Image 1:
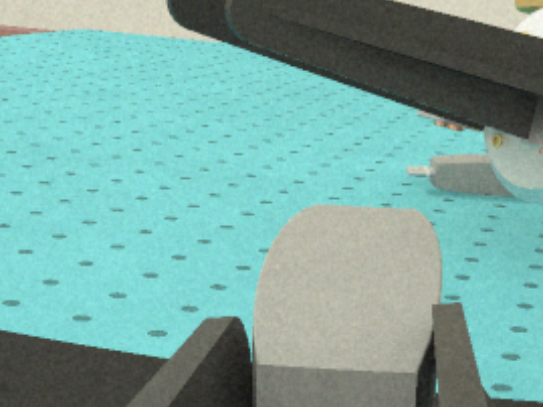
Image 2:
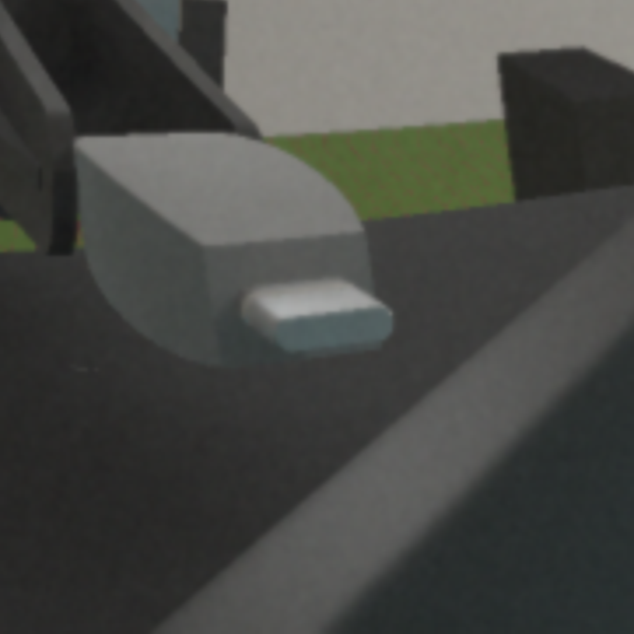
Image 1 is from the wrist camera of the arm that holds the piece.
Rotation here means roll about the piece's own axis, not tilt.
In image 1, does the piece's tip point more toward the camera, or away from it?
away
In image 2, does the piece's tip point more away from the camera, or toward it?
toward
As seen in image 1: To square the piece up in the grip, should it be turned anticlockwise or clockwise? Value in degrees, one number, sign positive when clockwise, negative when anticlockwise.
-7.0
